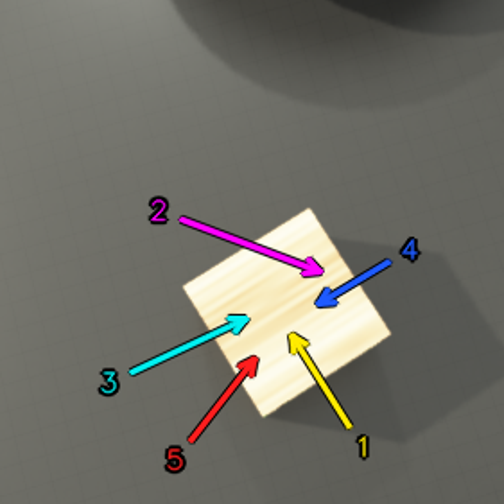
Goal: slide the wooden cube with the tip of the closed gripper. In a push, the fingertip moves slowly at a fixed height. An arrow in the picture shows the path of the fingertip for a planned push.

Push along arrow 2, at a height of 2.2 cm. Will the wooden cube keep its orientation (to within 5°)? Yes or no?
No
